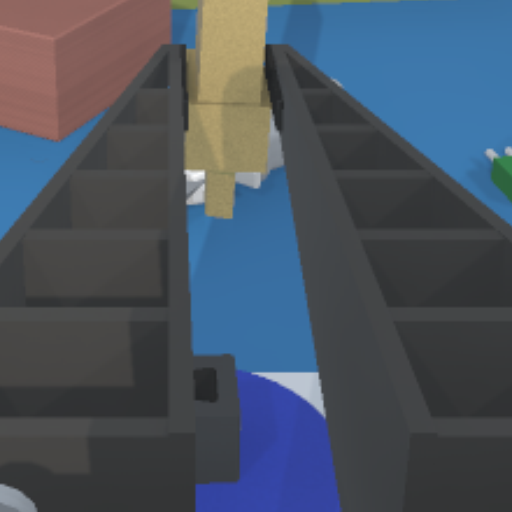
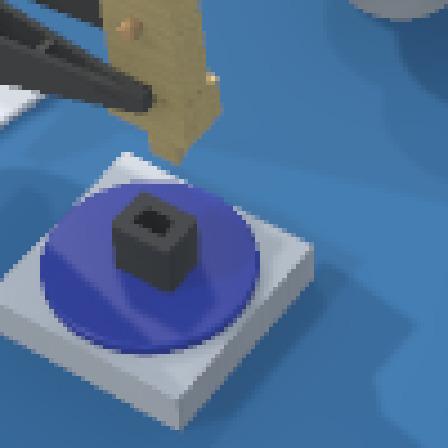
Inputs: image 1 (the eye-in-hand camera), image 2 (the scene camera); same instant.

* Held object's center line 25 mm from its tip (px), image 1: (228, 44)
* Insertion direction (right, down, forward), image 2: [0.06, 0.76, 0.64]
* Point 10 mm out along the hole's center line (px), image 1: (201, 326)
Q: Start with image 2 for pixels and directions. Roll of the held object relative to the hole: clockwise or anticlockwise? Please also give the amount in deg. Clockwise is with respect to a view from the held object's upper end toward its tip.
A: Clockwise, 1 degree
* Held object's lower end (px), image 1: (217, 206)
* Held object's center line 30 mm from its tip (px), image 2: (154, 39)
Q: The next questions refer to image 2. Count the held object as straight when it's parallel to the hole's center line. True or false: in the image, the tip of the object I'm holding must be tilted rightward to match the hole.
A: False
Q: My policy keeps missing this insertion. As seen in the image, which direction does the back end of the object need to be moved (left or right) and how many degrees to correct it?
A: Right, 3 degrees
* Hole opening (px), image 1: (201, 384)
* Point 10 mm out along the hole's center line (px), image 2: (151, 185)
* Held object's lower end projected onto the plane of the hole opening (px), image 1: (215, 353)
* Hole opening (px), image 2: (154, 221)
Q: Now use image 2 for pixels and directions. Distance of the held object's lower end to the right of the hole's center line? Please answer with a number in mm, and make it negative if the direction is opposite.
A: 3.8
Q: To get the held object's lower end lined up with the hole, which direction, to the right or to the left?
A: Left
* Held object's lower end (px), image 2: (170, 153)
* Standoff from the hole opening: 25.2 mm
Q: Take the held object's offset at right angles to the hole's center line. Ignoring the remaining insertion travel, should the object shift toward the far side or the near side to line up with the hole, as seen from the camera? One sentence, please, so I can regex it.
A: It should shift toward the far side.
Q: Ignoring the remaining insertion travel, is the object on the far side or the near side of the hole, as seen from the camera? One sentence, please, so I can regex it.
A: It is on the near side.
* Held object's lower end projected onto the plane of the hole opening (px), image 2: (176, 245)
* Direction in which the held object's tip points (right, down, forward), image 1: [-0.04, 0.92, 0.38]
